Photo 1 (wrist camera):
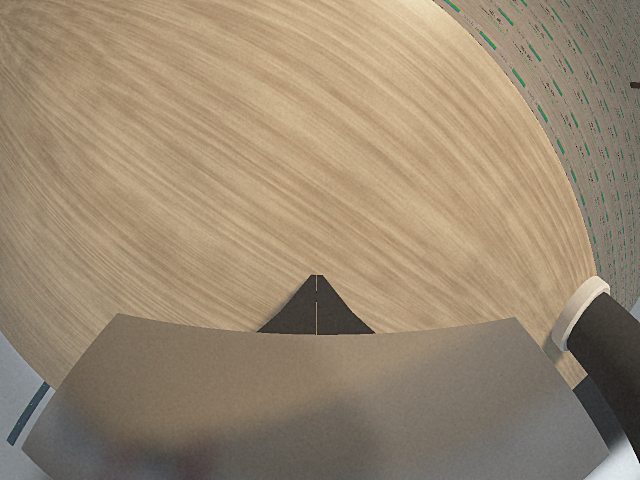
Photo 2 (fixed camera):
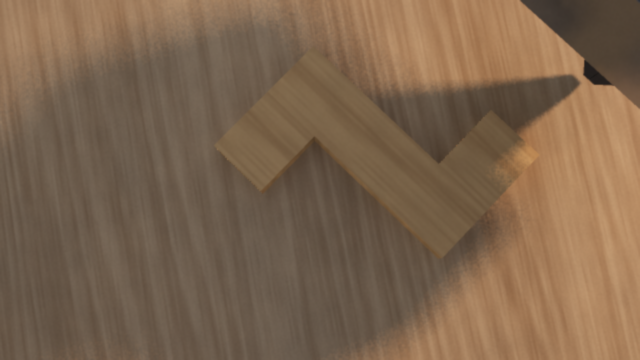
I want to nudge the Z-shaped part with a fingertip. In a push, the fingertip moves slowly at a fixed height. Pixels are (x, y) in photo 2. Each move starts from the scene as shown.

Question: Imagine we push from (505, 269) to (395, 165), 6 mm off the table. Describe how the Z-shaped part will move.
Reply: It slides along with almost no turn.

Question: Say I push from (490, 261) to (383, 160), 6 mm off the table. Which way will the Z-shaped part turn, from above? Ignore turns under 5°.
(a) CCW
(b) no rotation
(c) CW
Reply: b

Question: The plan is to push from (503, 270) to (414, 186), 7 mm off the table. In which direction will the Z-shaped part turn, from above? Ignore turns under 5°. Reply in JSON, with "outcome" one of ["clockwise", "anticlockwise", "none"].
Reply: {"outcome": "none"}

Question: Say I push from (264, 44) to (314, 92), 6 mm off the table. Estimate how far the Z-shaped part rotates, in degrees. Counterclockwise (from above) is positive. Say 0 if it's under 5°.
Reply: 0

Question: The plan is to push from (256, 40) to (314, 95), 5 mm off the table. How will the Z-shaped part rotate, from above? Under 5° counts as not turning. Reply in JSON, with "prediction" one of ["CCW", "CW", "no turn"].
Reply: {"prediction": "no turn"}

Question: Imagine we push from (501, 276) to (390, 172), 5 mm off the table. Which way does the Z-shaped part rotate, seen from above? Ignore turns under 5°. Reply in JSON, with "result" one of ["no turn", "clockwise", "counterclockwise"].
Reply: {"result": "no turn"}

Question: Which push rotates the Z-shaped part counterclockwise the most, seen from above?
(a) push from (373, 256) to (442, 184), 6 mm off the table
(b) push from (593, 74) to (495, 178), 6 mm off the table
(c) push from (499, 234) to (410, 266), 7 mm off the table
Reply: (a)

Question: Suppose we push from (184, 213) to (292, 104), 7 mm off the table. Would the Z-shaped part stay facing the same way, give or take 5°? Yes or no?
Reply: No

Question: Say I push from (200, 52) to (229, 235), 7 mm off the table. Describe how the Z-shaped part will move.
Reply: It slides, and turns counterclockwise by about 25° (seen from above).

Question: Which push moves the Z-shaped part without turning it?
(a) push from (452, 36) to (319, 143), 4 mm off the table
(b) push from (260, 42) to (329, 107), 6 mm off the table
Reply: (b)
